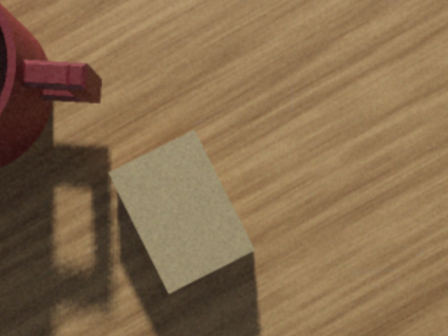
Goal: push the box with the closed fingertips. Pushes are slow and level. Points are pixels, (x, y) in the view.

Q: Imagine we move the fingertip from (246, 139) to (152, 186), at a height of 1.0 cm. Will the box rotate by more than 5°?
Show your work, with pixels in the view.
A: In the view, it goes mostly left.
The center of mass is at (183, 211).
The push's line passes above the center of mass.
Pushing left, above the center of mass, turns it counterclockwise.
Answer: Yes
